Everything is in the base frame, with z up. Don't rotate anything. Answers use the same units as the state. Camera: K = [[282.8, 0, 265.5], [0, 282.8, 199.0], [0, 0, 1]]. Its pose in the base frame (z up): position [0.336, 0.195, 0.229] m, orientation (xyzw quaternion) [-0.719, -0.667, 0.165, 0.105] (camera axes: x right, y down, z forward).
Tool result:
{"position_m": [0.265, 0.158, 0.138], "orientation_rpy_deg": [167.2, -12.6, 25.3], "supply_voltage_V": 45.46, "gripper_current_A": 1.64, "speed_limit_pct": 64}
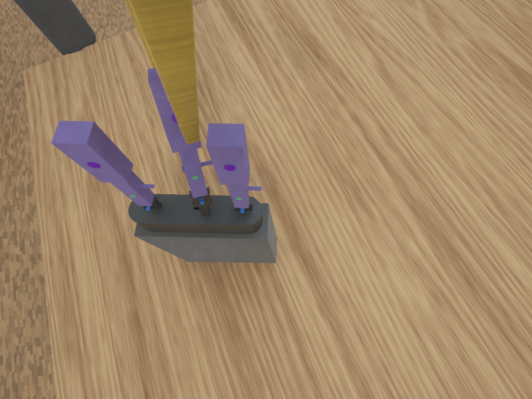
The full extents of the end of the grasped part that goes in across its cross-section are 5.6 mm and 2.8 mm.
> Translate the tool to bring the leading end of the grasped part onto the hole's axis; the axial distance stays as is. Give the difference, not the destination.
[-0.005, -0.005, 0.000]
